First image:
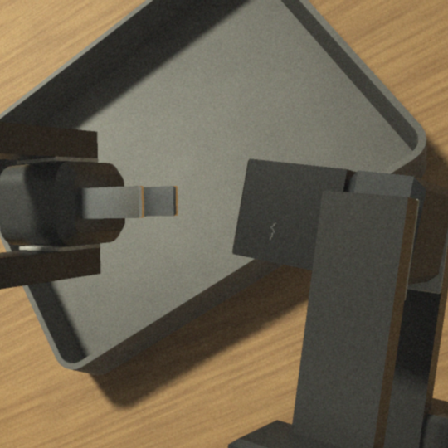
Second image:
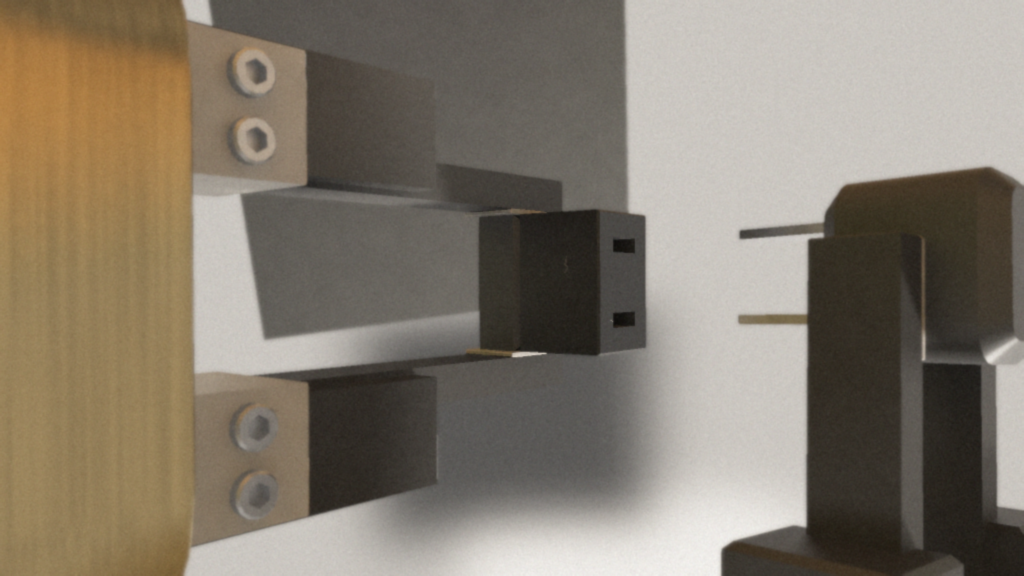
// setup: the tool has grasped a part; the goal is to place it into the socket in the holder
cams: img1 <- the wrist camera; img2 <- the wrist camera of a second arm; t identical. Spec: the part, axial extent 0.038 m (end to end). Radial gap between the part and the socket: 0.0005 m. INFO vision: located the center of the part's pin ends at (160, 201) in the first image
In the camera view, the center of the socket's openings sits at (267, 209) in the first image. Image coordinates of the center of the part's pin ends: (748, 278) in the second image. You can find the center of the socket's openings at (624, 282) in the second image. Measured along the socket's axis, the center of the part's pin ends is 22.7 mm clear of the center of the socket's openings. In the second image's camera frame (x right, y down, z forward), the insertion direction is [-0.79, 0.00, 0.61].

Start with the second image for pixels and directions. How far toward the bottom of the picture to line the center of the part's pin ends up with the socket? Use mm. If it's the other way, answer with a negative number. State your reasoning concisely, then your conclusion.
Leading end at (748, 278), socket at (624, 282)
Gap along the axis ≈ 22.7 mm
Pushed straight in, it lands at (619, 279)
Its miss has a component of 3.0 px toward the top of the picture
Scale that way ≈ 5.89 px/mm
Offset = 3.0 / 5.89 = 0.5 mm
Answer: 0.5
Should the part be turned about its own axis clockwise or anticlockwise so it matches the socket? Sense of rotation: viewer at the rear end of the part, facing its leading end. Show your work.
Across its leading end, its midline runs from (747, 325) to (748, 232)
Matched to the socket, that would run from (749, 325) to (746, 232)
So it's rolled about 4° clockwise
Answer: anticlockwise
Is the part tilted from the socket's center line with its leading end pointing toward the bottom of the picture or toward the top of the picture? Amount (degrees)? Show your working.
Leading end at (748, 278)
30 mm back along its center line: (959, 269)
If it were straight, that would be at (969, 277)
The difference has a component of 7.4 px toward the top of the picture
At about 7.8 px/mm, that's 7.4 / 7.8 = 0.9 mm
Its rear end leans asin(0.9 / 30) = 2° that way, so its leading end points toward the bottom of the picture
Answer: down, 2 deg
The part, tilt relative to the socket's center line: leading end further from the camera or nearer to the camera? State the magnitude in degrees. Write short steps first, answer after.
If it were straight, the part would be seen about 68° from end-on
It's seen about 59° from end-on
Its rear end leans 68 - 59 = 9° nearer to the camera, so its leading end points further from the camera
Answer: further, 9 deg
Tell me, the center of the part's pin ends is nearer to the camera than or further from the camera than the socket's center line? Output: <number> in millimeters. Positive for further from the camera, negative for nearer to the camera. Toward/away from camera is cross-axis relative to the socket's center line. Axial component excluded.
-1.6
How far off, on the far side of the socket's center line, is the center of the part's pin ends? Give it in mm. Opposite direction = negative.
-1.6
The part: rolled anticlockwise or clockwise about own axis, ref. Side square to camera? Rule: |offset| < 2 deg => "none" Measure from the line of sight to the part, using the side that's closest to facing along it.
clockwise
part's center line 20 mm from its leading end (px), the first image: (83, 203)
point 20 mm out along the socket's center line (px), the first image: (172, 195)
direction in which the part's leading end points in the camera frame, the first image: [0.75, 0.01, -0.67]
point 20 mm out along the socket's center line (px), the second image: (735, 281)
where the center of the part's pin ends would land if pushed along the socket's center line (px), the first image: (267, 218)
